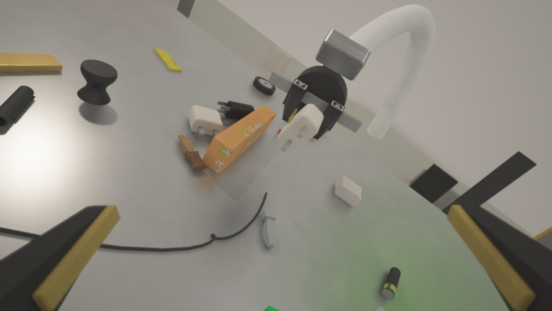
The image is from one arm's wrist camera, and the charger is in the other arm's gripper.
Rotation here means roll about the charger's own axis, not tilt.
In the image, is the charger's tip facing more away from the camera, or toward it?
Toward

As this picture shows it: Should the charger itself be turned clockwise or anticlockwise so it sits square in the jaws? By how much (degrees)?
Anticlockwise, 17 degrees
